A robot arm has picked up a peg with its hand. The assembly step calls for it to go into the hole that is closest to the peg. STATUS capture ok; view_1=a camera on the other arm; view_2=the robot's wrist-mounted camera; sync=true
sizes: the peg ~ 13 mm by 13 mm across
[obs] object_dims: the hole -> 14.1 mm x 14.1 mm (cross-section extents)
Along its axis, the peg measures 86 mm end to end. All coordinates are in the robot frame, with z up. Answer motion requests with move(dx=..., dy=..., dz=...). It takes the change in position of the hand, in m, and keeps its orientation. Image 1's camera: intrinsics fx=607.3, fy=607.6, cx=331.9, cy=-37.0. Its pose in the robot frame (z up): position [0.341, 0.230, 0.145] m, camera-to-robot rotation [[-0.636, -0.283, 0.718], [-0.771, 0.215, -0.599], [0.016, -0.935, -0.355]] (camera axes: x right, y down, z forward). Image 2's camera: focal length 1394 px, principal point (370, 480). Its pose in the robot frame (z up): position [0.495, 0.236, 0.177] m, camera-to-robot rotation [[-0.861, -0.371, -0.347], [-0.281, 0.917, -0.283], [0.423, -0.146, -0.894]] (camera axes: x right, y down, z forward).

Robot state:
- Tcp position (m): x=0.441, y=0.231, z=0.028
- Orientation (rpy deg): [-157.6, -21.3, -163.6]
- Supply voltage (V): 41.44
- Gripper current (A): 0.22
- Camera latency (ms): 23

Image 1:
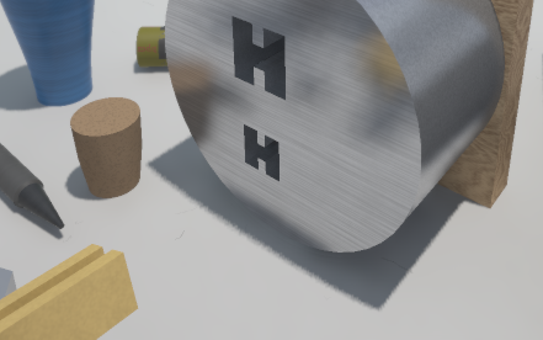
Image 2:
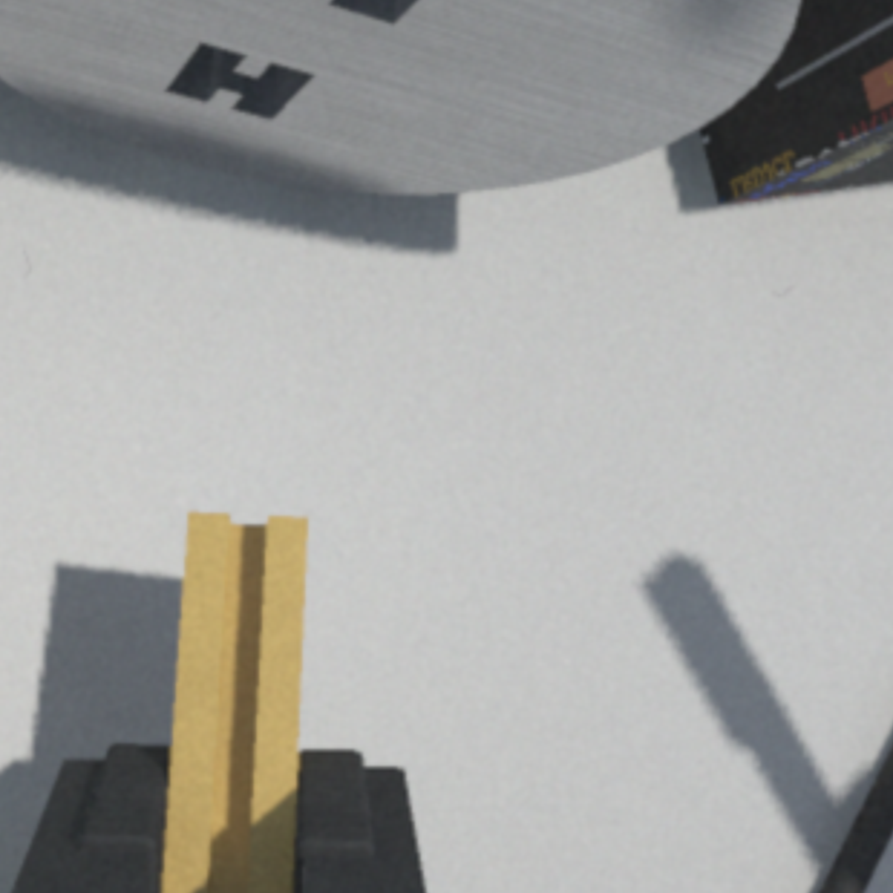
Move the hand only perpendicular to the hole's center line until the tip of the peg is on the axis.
move(dx=0.005, dy=0.001, dz=-0.003)
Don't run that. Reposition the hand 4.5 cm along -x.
move(dx=-0.045, dy=0.000, dz=0.000)
